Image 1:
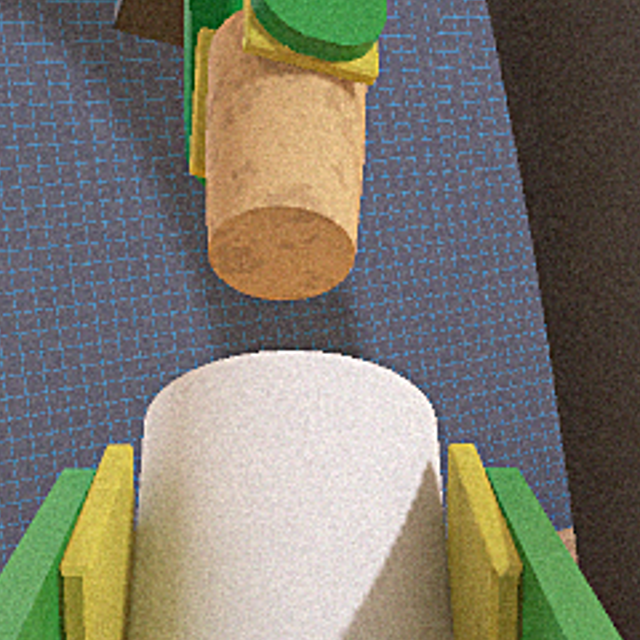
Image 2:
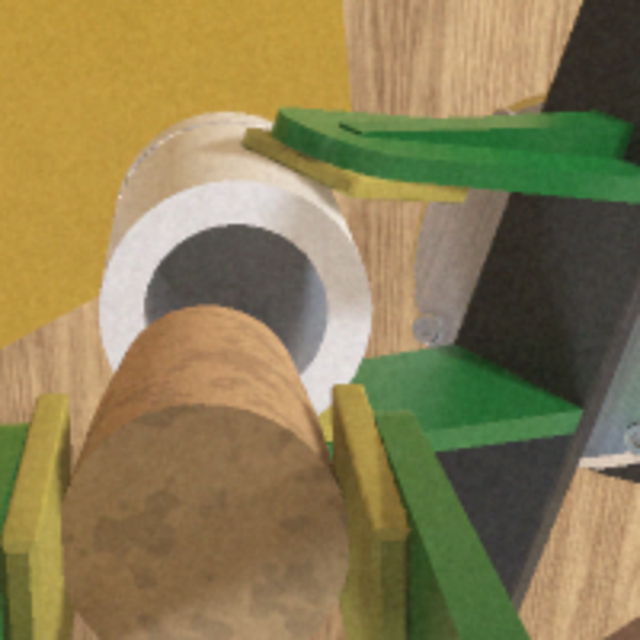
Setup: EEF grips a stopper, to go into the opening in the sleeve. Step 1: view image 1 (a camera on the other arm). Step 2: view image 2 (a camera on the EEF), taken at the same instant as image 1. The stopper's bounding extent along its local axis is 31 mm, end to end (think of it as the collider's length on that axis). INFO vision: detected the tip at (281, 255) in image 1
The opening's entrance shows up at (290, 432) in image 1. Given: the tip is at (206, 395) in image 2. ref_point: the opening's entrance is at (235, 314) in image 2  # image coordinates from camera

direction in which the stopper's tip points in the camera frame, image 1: [-0.02, 0.78, -0.63]
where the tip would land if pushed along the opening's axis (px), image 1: (281, 448)
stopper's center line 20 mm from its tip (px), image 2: (205, 483)

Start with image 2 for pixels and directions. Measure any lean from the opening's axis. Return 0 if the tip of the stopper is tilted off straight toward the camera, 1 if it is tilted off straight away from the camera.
1

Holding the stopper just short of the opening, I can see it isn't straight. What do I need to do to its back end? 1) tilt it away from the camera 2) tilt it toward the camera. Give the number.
1
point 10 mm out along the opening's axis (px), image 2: (239, 345)
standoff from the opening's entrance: 24 mm
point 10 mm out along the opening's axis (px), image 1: (290, 343)
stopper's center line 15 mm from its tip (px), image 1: (284, 154)
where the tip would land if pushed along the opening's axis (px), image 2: (203, 312)
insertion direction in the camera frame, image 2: [-0.01, -0.22, 0.98]
